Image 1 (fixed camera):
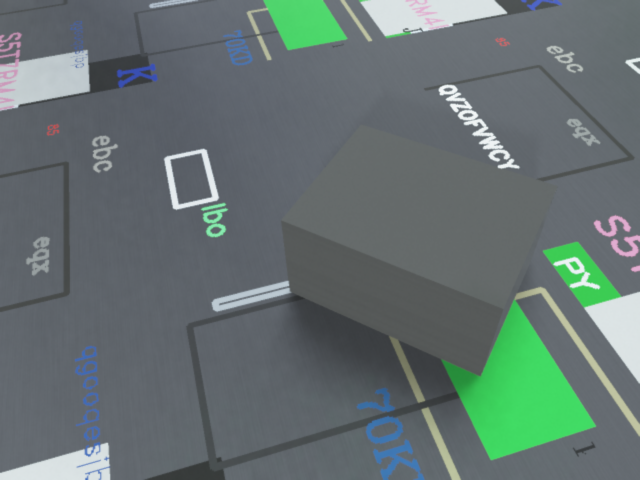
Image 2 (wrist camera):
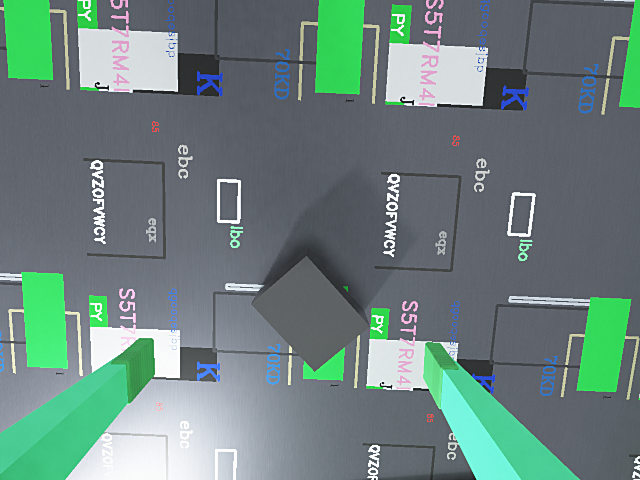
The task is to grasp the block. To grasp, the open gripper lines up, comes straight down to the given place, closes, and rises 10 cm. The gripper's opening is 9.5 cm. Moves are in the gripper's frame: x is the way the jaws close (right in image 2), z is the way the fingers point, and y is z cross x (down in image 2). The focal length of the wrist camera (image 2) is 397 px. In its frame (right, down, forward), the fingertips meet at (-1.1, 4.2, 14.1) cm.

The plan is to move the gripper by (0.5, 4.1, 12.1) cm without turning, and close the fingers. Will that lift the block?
No.

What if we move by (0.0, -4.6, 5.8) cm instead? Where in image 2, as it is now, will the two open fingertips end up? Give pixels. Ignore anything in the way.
(200, 214) and (397, 217)
